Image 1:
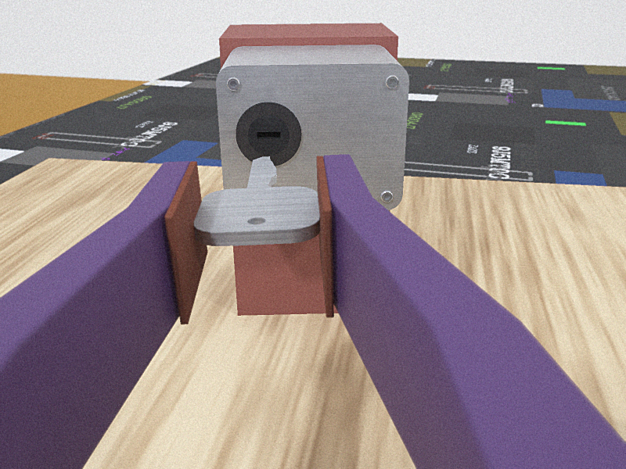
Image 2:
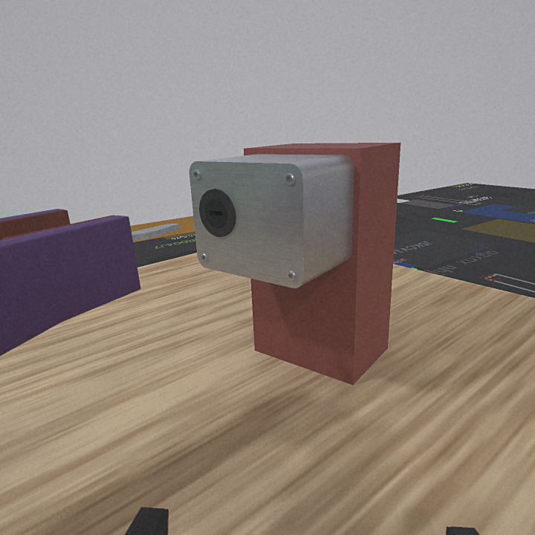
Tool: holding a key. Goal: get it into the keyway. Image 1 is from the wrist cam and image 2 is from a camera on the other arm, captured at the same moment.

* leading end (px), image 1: x=266, y=160
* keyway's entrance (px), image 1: x=268, y=135
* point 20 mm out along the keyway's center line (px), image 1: x=266, y=154
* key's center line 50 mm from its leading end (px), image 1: x=257, y=227
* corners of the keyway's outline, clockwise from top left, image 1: x=256, y=132, x=280, y=131, x=280, y=138, x=257, y=139
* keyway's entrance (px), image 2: x=216, y=213
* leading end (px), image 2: x=177, y=226
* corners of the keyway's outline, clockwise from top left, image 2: x=209, y=210, x=222, y=211, x=222, y=216, x=210, y=215
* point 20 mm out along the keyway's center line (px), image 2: x=181, y=222
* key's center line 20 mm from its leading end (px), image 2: x=135, y=236
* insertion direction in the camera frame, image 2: [0.60, -0.29, 0.75]
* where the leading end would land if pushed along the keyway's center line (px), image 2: x=216, y=216
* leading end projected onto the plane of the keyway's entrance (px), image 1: x=268, y=138

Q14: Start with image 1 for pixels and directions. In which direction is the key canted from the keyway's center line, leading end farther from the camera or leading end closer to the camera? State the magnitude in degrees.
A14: farther, 1 degree

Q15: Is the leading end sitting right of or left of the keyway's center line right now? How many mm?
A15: right, 0.2 mm

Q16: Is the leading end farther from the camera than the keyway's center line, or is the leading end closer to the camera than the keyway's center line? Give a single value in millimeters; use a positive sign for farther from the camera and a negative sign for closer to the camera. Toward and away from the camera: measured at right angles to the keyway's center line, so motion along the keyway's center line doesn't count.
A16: 1.1

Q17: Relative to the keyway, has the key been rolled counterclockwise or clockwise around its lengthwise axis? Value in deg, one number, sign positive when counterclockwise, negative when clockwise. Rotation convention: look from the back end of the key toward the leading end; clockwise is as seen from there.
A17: 2
